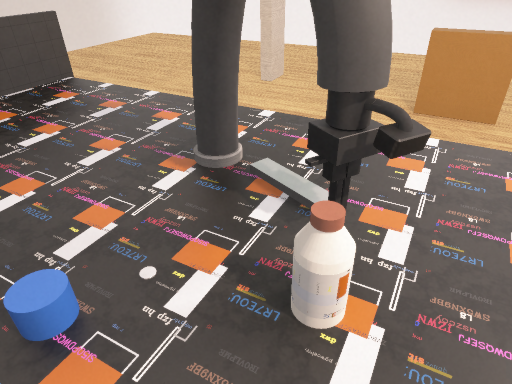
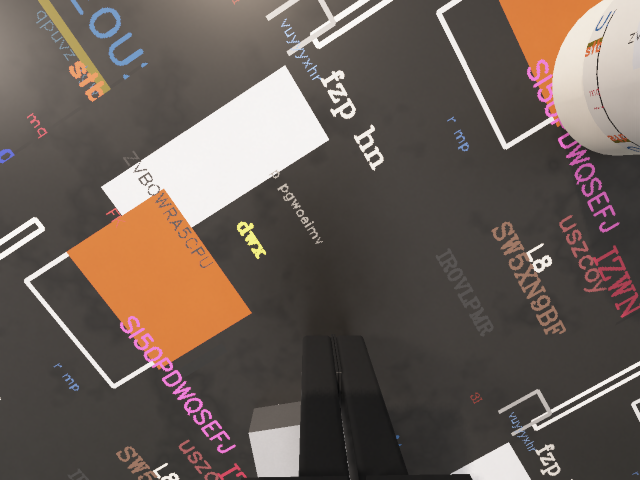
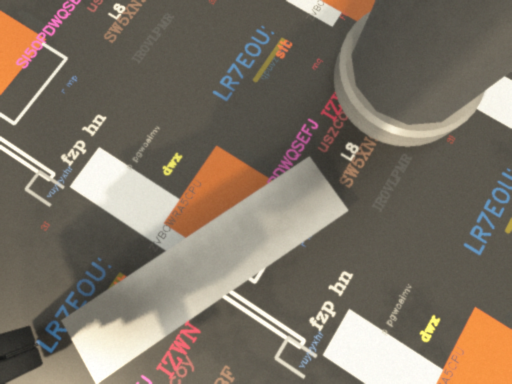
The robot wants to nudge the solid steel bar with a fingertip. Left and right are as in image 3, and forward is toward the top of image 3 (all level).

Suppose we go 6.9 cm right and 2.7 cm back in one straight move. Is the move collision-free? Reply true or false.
false
